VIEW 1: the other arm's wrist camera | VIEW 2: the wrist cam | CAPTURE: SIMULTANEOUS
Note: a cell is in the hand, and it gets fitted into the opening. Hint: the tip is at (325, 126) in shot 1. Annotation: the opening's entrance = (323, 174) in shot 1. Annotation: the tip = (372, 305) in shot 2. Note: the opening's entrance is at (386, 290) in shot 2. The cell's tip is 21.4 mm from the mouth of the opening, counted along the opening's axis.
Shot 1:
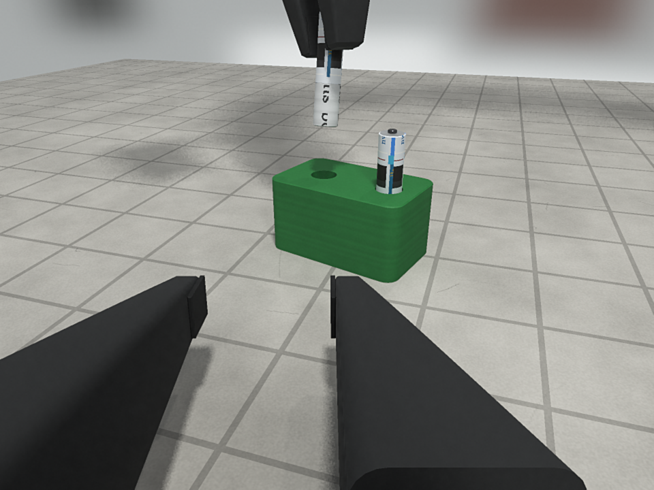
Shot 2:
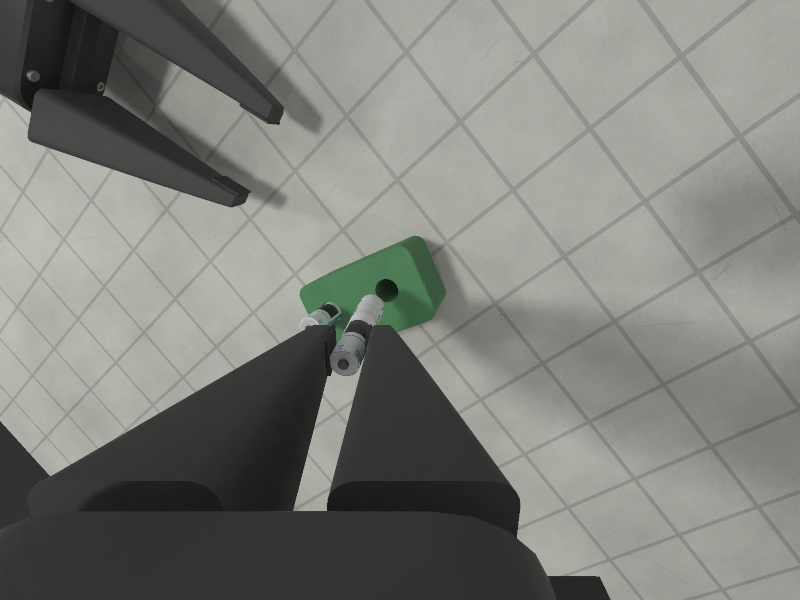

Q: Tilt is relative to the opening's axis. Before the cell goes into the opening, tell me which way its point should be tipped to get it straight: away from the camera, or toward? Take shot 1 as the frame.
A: Away
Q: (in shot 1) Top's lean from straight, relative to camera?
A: 10° away from the camera.
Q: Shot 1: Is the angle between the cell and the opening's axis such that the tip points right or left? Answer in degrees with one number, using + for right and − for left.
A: -4
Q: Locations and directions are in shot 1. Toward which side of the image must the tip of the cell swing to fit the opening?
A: Right
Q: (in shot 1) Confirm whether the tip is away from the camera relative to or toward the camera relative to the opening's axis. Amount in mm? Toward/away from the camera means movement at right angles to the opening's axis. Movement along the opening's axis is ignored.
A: away, 0.3 mm
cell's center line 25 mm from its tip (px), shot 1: (329, 63)
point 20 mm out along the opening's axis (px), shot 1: (323, 129)
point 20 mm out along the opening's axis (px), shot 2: (373, 302)
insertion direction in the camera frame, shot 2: [0.26, -0.28, 0.93]
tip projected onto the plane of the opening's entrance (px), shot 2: (386, 292)
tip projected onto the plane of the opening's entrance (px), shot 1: (325, 174)
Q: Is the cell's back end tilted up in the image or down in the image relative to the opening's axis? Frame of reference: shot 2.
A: down
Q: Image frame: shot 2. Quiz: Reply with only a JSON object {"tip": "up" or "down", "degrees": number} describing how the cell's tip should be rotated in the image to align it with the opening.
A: {"tip": "down", "degrees": 8}
